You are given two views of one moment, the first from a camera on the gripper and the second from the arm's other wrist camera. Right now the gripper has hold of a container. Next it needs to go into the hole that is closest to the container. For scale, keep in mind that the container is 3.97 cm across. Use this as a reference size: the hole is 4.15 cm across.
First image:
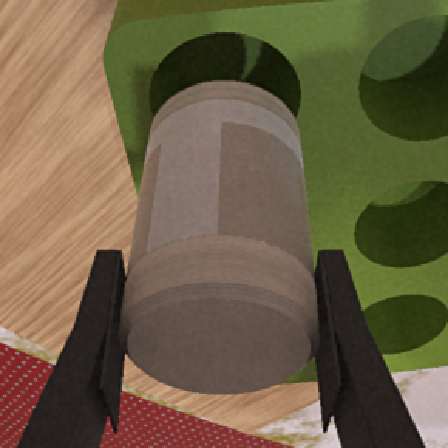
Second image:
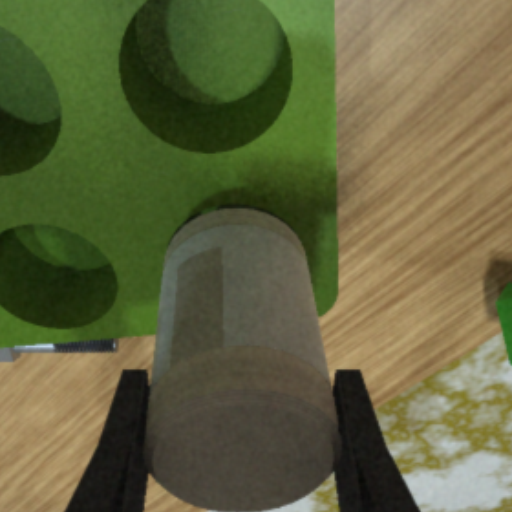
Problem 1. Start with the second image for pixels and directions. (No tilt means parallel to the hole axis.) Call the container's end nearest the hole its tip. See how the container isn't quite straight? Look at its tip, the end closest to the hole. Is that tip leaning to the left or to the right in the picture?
Left
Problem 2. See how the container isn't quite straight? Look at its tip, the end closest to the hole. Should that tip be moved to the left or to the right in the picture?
Right
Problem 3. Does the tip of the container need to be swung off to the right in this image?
Yes.
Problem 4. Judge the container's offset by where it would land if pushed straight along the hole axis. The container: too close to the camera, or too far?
Too close
